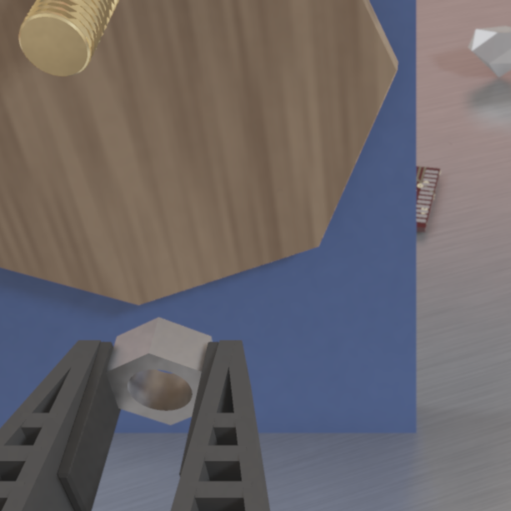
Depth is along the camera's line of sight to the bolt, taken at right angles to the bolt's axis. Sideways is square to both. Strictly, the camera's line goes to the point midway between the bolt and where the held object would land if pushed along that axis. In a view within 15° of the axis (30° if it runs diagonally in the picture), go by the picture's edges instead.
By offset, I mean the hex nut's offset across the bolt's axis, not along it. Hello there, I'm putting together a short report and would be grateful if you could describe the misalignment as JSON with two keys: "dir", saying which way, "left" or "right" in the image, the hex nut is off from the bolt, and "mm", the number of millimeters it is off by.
{"dir": "right", "mm": 24.9}

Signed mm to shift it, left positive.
24.9 mm

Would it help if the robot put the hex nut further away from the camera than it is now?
No
